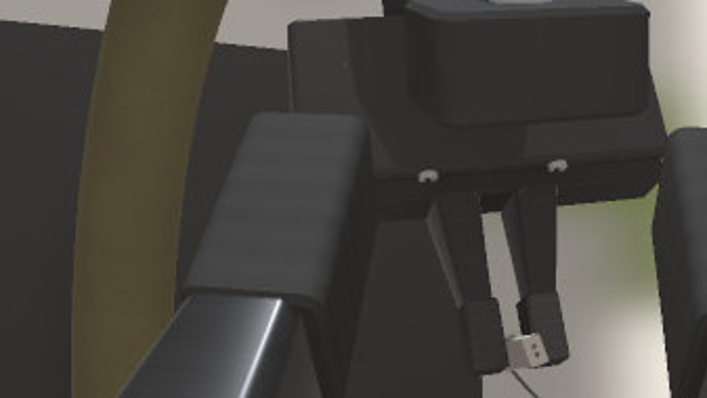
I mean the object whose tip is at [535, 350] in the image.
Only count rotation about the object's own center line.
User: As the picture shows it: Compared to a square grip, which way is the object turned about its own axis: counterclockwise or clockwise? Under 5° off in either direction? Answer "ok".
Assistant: counterclockwise
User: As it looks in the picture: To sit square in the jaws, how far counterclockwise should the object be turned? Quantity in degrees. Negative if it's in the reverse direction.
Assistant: -13
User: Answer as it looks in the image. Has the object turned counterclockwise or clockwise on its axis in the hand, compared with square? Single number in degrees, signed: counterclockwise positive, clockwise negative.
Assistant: +13
